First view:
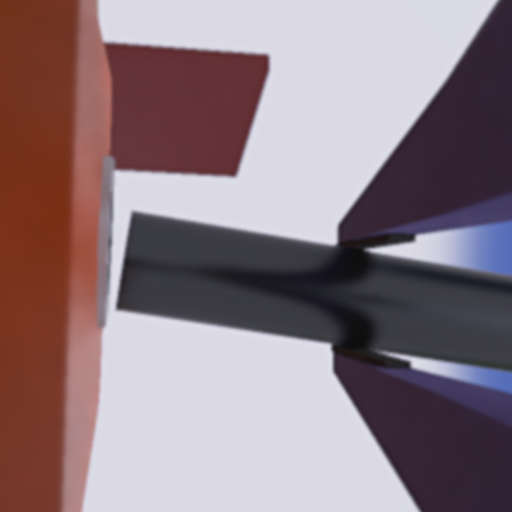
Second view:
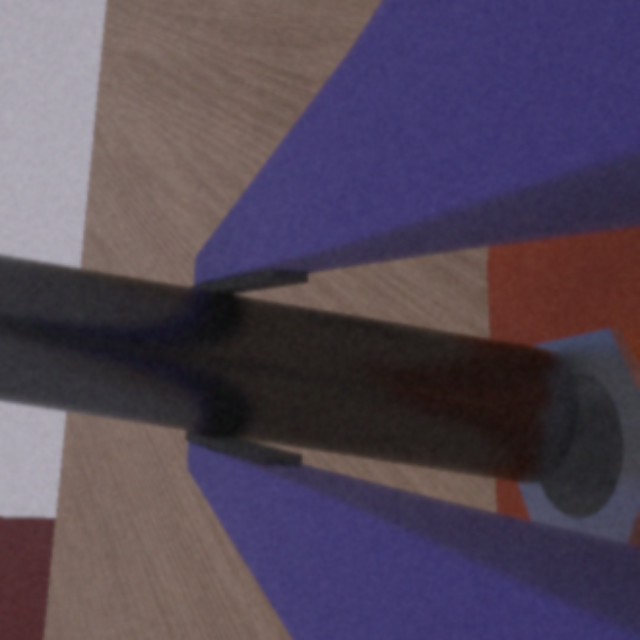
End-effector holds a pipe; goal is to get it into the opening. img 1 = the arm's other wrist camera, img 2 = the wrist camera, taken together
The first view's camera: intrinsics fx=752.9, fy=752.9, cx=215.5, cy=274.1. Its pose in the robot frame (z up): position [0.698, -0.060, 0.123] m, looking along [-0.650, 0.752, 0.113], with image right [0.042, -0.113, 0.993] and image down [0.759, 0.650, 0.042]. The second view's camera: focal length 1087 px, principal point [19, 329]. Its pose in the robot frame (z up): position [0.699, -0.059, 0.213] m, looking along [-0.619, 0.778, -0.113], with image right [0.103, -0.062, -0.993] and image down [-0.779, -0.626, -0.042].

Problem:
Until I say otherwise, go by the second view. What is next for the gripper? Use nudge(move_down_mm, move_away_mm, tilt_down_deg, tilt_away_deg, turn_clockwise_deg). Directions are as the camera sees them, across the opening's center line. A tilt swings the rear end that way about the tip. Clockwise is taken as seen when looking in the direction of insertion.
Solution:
nudge(3.8, -5.4, 7, 0, 0)
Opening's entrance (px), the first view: [110, 240]
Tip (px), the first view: [123, 260]
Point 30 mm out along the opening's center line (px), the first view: [268, 247]
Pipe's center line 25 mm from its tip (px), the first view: [249, 281]
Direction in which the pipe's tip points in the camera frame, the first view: [-0.98, -0.16, -0.11]
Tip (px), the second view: [534, 415]
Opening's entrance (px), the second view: [574, 444]
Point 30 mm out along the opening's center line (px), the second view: [368, 437]
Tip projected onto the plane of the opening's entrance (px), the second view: [550, 416]
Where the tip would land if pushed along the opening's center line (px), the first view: [110, 259]

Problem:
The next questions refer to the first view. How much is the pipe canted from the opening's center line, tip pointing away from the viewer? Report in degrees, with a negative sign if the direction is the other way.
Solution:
0
